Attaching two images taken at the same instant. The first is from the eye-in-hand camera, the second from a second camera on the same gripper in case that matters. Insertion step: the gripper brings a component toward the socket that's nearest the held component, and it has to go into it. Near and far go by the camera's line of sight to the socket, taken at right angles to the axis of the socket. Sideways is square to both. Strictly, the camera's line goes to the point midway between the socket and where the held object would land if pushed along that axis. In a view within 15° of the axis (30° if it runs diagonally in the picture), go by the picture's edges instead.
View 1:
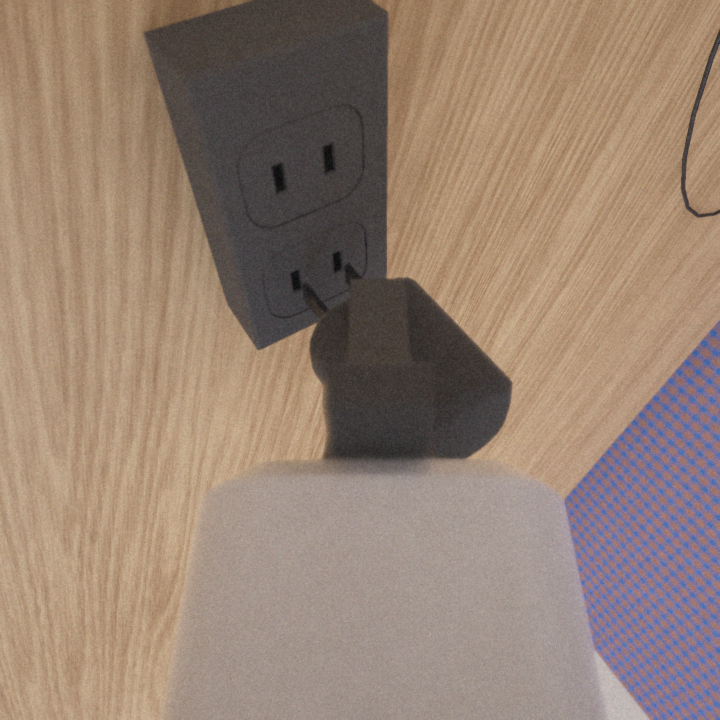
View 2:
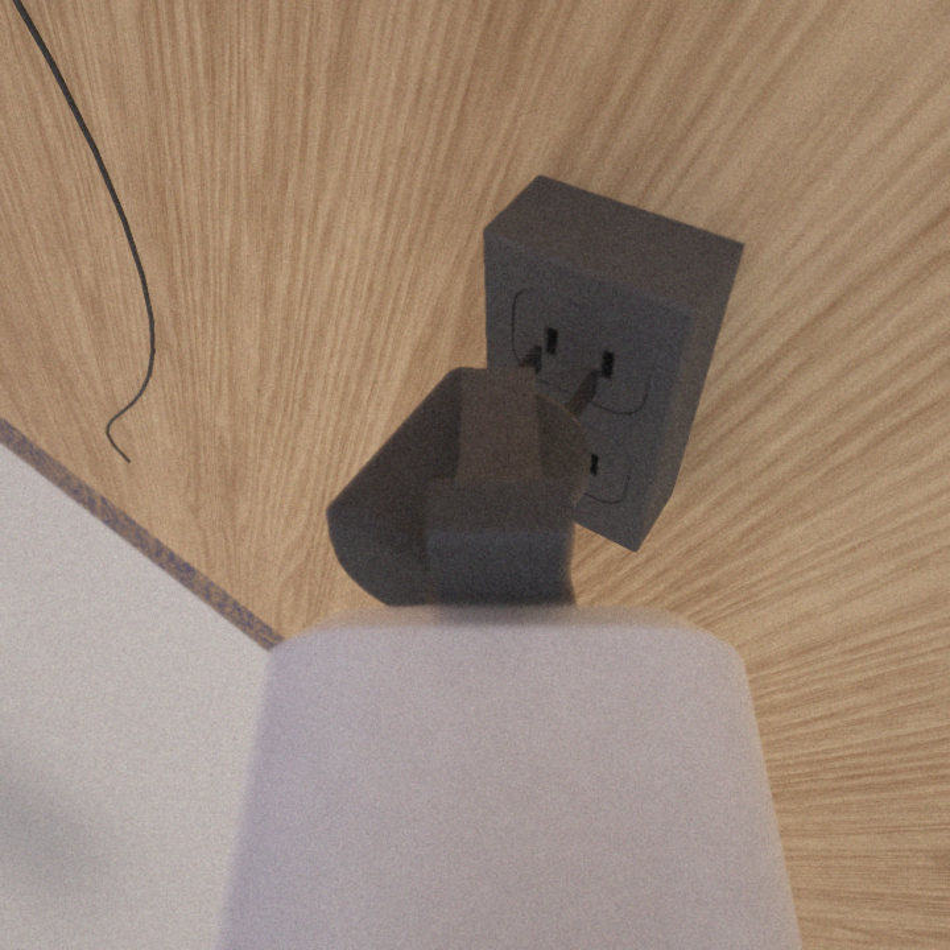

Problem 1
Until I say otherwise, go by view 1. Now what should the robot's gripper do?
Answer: It's lined up and straight, so push it straight in.
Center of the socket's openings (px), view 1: [317, 271]
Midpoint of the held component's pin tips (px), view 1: [326, 281]
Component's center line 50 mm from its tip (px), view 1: [438, 417]
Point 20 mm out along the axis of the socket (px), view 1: [356, 319]
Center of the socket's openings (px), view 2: [578, 353]
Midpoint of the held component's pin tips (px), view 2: [567, 367]
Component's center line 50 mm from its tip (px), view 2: [422, 552]
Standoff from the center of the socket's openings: 4 mm
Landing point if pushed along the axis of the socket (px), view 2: [577, 354]
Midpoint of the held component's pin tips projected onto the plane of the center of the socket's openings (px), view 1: [317, 271]
